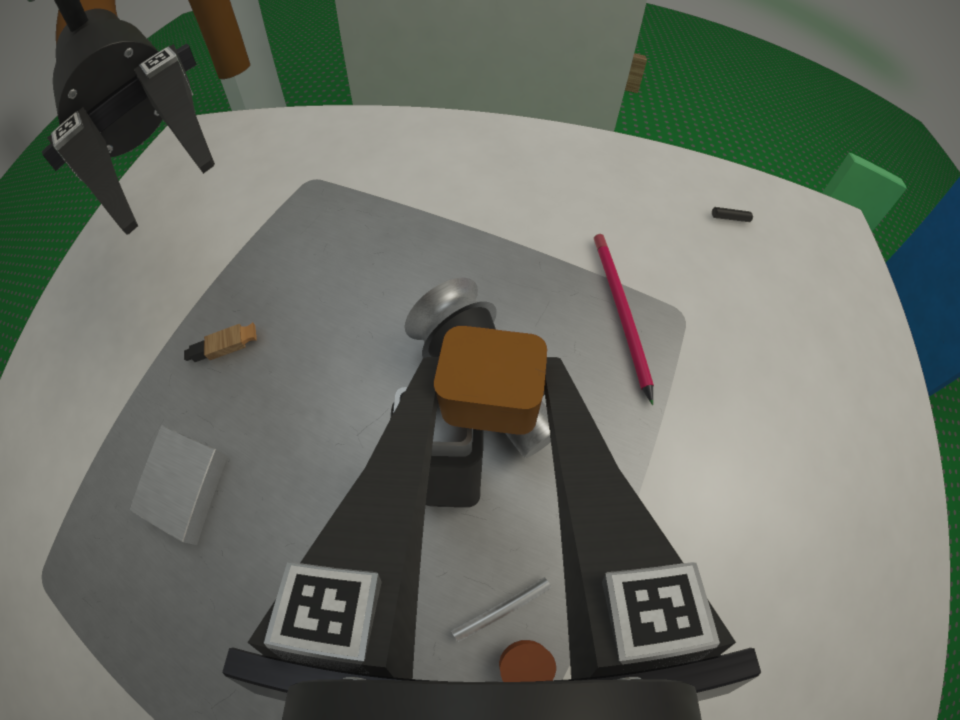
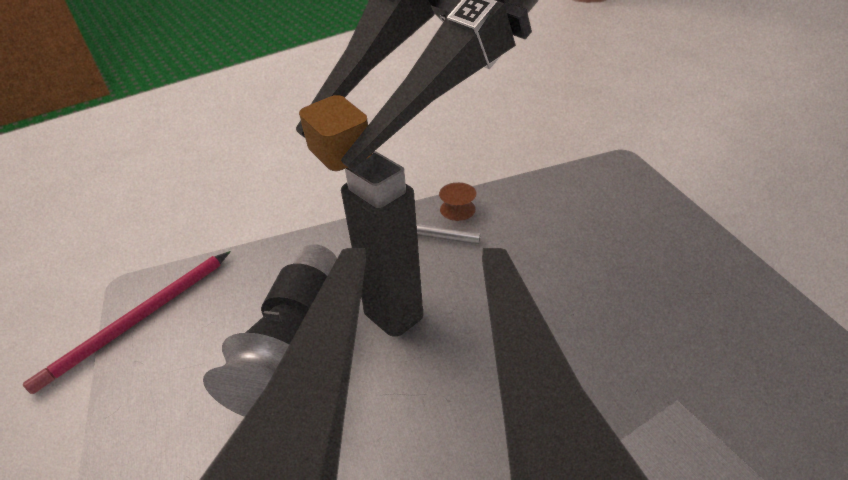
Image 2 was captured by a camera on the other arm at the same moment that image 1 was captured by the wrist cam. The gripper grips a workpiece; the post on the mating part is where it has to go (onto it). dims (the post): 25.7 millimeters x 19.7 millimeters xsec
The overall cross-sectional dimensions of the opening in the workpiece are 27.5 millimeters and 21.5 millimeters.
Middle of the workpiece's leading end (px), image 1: (491, 396)
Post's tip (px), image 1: (432, 415)
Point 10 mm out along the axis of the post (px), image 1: (429, 404)
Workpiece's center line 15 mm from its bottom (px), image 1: (491, 373)
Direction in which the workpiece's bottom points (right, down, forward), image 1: [0.00, 0.52, 0.86]
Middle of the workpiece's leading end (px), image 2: (339, 149)
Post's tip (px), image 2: (374, 167)
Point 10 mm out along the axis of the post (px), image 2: (371, 149)
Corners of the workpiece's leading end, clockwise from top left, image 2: (304, 145), (345, 127), (376, 154), (333, 174)
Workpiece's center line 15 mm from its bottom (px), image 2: (334, 124)
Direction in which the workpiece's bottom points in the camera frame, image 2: [0.05, 0.69, 0.72]
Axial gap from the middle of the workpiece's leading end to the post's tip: 4.4 mm
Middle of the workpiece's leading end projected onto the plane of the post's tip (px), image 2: (341, 157)
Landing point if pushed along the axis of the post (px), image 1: (491, 401)
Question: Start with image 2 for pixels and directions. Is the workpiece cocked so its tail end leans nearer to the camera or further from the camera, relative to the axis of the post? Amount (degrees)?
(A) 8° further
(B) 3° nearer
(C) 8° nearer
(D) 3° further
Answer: B
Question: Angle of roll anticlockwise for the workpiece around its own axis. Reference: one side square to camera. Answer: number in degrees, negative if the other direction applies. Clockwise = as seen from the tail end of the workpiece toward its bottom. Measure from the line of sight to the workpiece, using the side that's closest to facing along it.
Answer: 23
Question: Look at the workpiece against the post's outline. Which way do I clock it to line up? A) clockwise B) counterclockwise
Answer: B
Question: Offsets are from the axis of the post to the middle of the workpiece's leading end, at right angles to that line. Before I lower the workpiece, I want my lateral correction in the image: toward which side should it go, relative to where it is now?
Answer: The right.
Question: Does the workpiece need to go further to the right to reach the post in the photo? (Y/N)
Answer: Y
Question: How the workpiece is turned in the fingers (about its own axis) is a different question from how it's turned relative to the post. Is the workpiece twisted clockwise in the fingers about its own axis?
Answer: Yes
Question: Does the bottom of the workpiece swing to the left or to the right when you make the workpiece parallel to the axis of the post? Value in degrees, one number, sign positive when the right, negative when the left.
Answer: -1
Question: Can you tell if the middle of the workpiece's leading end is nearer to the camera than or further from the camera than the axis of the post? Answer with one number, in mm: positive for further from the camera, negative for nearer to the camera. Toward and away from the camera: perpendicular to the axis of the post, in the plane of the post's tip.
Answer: 12.8
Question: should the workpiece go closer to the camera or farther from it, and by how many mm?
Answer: closer to the camera, 12.8 mm
